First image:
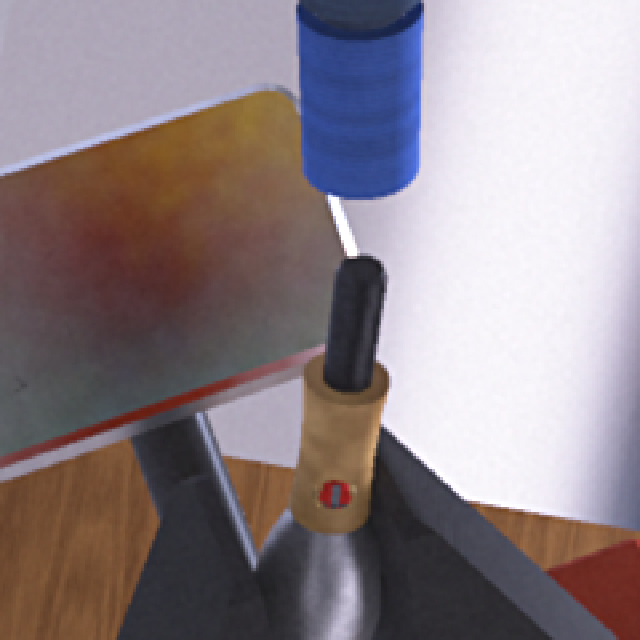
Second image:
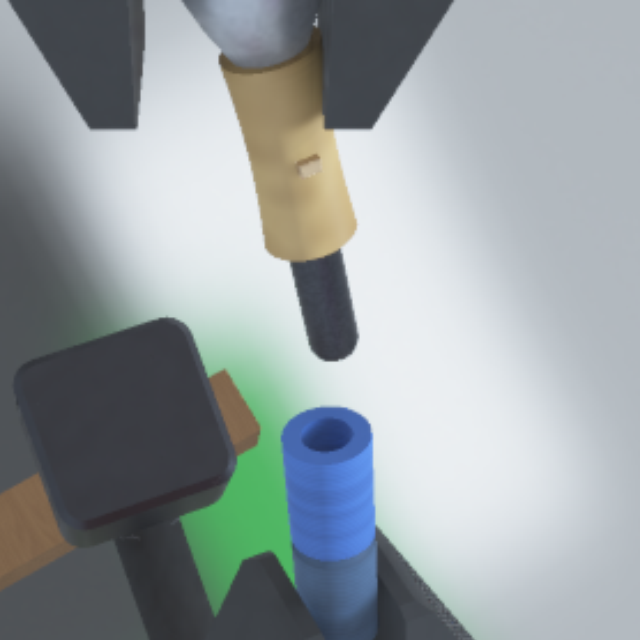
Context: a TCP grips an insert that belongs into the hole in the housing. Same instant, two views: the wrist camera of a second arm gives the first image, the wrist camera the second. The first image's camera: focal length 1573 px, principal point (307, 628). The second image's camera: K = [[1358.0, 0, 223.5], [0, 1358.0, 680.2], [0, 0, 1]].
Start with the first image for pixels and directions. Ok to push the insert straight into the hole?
Not yet. Swing the insert's tail end 7 degrees right and 3 degrees farther from the camera, pivoting on its tip. Move the insert 3.2 mm closer to the camera. Then guide it straight in.
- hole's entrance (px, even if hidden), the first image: (360, 165)
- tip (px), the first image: (362, 266)
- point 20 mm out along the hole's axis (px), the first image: (362, 378)
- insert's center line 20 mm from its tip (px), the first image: (335, 459)
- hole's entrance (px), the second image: (326, 434)
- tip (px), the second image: (336, 349)
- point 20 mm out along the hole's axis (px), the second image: (314, 238)
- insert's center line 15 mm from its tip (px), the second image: (300, 186)
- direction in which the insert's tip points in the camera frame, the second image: [0.24, 0.64, 0.73]
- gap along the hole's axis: 11.4 mm
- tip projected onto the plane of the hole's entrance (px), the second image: (341, 455)
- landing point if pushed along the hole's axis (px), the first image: (362, 138)
